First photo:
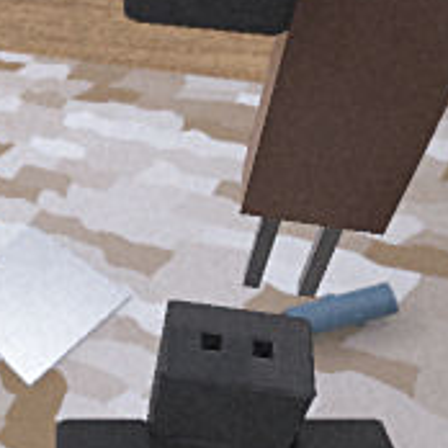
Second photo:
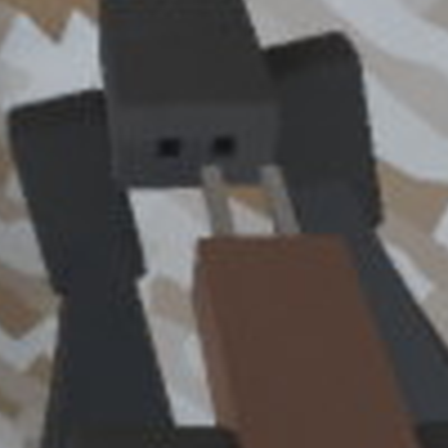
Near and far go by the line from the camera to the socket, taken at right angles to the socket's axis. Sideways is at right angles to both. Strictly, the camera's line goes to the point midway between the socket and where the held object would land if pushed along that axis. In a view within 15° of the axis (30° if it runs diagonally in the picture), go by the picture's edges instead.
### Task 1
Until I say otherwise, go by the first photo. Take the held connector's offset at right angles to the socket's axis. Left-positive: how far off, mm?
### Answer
-1.8 mm
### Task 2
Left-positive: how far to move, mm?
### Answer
1.8 mm
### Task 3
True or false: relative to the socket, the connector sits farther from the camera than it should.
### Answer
True
